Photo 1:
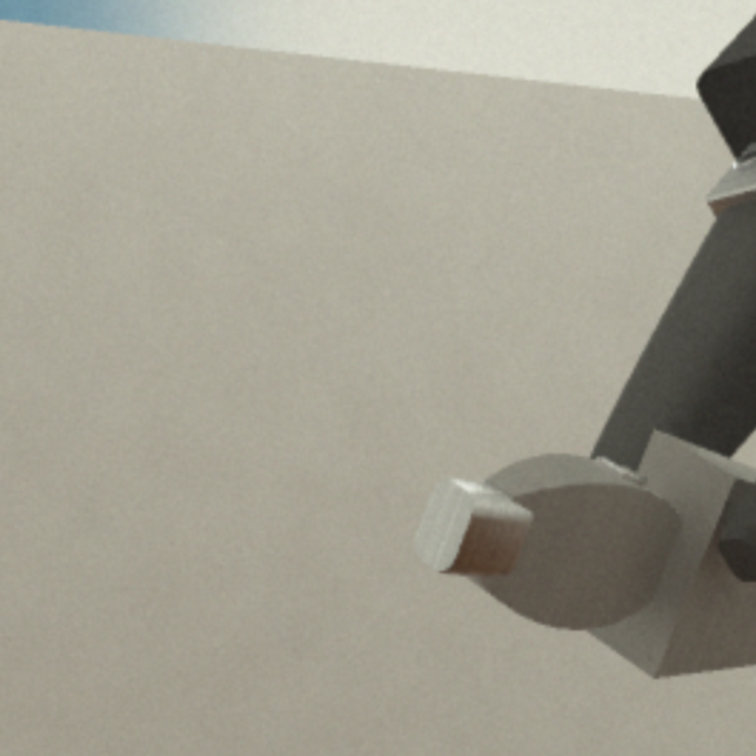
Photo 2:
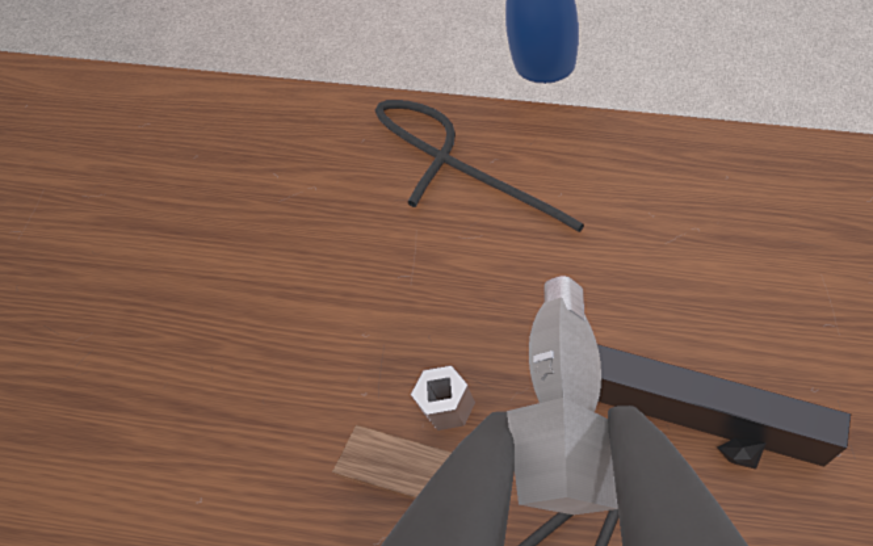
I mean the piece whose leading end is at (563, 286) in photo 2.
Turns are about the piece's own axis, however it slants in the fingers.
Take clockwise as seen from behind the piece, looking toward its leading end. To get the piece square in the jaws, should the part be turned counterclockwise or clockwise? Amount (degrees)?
Clockwise, 31 deg
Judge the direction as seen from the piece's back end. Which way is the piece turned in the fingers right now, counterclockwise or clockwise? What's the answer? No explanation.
Counterclockwise
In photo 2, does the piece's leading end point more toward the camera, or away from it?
Away
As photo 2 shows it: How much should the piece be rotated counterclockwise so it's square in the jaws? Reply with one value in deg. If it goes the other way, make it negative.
-31
